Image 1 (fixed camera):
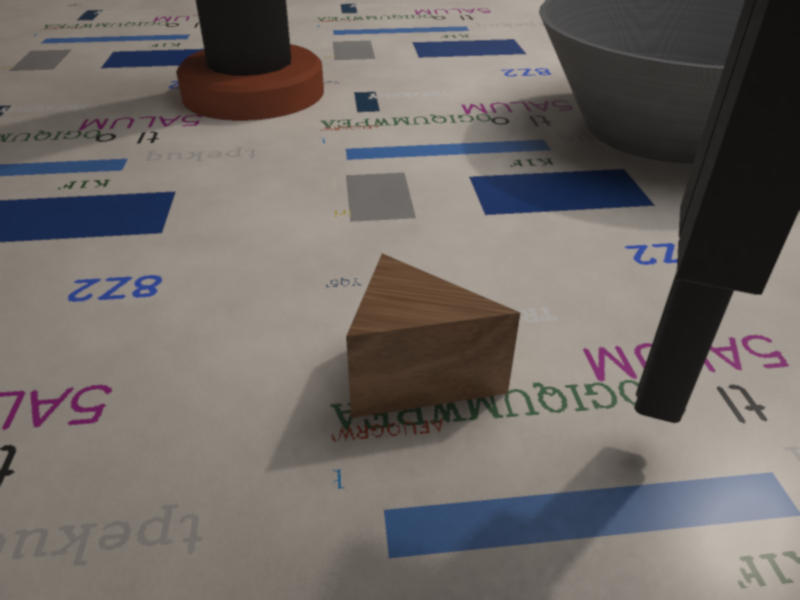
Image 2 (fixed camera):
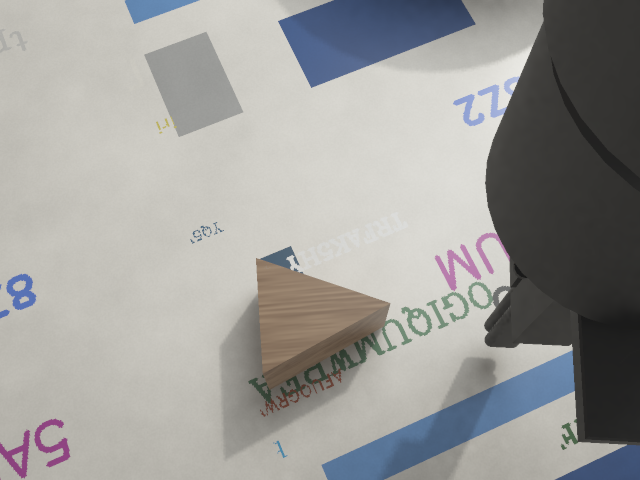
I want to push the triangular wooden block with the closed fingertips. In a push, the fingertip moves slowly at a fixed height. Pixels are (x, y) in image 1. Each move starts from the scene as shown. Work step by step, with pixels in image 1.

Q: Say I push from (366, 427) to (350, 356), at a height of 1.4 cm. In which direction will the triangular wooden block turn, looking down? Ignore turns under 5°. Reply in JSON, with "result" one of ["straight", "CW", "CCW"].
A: Center of mass: (414, 340)
Looking along the push, its line passes 2.0 cm left of the center of mass.
Pushing on the left turns it clockwise.
Answer: {"result": "CW"}

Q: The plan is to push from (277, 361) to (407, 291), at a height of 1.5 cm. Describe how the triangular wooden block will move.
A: Center of mass: (414, 340)
Looking along the push, its line passes 2.2 cm left of the center of mass.
Pushing on the left turns it clockwise.
Answer: It slides, and turns clockwise by about 25° (seen from above).

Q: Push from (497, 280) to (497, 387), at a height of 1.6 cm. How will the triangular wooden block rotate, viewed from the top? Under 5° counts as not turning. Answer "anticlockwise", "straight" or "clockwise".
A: Center of mass: (414, 340)
Looking along the push, its line passes 2.6 cm left of the center of mass.
Pushing on the left turns it clockwise.
Answer: clockwise

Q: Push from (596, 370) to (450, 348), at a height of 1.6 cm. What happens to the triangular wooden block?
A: Center of mass: (414, 340)
The line of the push goes through the center of mass.
That leaves almost no lever to turn it.
Answer: It slides along with almost no turn.

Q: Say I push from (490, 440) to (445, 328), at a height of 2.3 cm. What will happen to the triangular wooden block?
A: Center of mass: (414, 340)
Looking along the push, its line passes 0.8 cm right of the center of mass.
Pushing on the right turns it counterclockwise.
Answer: It slides, and turns counterclockwise by about 25° (seen from above).

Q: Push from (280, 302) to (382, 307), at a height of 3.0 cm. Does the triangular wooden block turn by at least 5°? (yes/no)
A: Center of mass: (414, 340)
The line of the push goes through the center of mass.
That leaves almost no lever to turn it.
Answer: no
